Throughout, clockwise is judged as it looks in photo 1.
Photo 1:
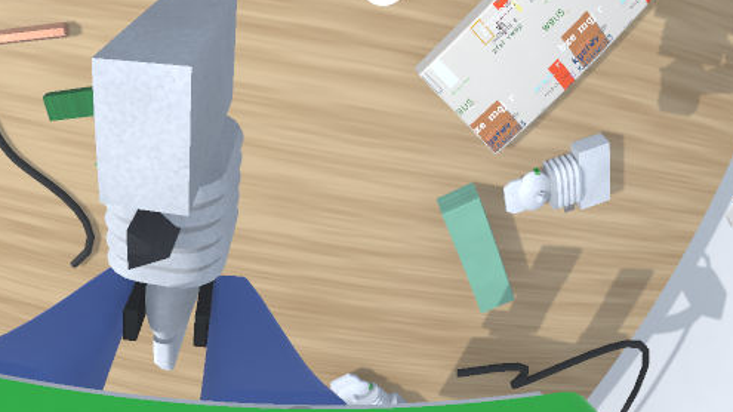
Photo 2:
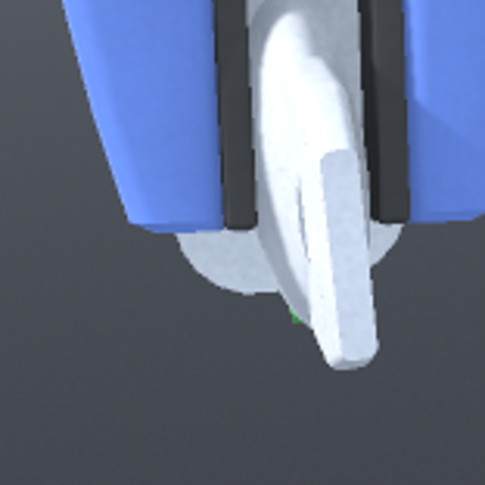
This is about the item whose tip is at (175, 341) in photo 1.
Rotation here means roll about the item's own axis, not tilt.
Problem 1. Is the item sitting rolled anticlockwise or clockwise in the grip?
Clockwise
